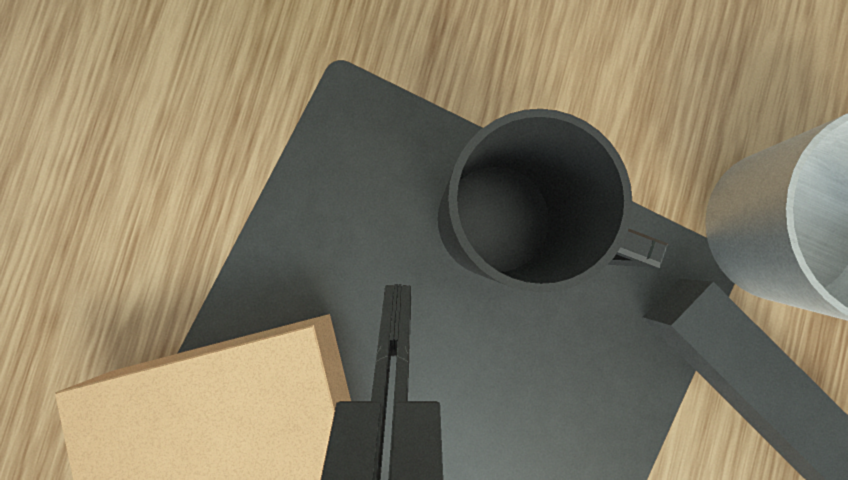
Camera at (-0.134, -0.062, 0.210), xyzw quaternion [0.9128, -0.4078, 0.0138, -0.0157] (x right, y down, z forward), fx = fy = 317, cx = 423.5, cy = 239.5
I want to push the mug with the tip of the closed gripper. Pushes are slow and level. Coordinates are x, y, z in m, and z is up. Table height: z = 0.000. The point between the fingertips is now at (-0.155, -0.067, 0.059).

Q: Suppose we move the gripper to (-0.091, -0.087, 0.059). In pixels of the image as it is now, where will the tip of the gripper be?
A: (519, 221)

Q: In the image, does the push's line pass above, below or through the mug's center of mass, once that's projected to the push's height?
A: Through it

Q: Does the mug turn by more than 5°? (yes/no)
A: no

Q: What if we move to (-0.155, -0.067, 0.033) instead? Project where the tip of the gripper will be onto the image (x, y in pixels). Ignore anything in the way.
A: (401, 286)

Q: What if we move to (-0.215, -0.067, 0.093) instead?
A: (280, 429)

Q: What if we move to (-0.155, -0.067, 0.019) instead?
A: (403, 284)

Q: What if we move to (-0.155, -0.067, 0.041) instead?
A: (400, 288)

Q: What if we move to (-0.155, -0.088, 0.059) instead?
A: (431, 322)

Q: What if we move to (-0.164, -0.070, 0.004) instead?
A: (398, 294)
